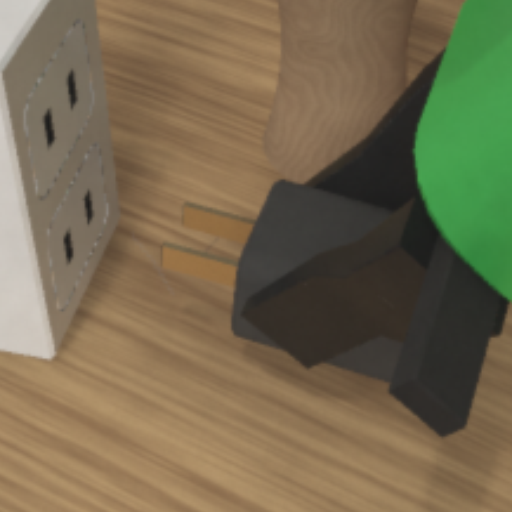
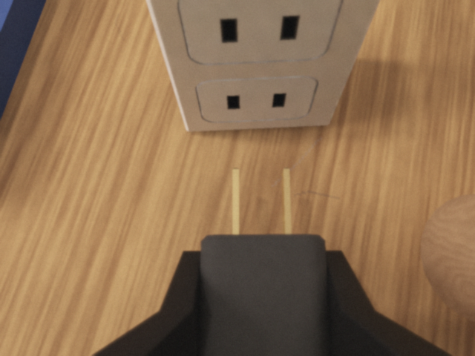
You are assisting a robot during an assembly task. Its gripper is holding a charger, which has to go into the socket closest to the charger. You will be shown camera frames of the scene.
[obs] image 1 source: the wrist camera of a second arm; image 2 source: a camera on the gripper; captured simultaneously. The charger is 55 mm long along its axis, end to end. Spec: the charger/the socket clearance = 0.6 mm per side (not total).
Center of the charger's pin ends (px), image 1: (172,233)
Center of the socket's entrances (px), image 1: (78,226)
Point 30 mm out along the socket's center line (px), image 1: (214,250)
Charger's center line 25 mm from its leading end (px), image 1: (287,265)
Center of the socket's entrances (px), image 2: (256,101)
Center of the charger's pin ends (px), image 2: (260,170)
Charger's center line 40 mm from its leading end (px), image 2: (262,334)
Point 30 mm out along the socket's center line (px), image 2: (262,206)
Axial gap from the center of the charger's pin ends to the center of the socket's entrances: 21 mm
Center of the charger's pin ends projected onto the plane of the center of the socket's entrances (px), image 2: (256,96)
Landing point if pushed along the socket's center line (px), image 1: (77,217)

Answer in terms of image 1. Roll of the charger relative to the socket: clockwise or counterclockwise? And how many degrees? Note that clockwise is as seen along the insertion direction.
0°

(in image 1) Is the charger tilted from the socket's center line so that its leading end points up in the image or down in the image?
Up

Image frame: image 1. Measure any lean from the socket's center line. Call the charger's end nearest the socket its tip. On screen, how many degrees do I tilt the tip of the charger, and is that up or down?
5°, down

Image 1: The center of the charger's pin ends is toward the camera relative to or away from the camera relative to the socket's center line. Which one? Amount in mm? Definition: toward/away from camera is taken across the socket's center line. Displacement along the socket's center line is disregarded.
Toward, 2 mm

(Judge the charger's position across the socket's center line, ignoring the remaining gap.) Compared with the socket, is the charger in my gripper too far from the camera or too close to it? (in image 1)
It's too close to the camera.

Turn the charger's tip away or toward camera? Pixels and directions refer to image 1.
away

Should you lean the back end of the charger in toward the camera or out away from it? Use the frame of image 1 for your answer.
toward
